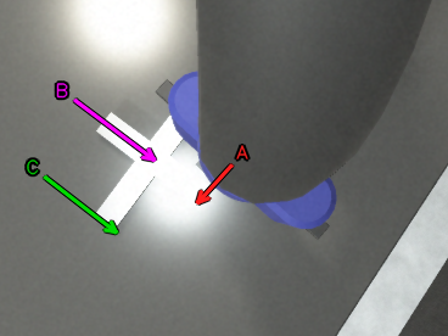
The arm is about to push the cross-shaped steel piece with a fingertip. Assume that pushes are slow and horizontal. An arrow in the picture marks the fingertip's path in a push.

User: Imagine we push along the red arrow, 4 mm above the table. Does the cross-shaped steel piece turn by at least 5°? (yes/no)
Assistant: yes
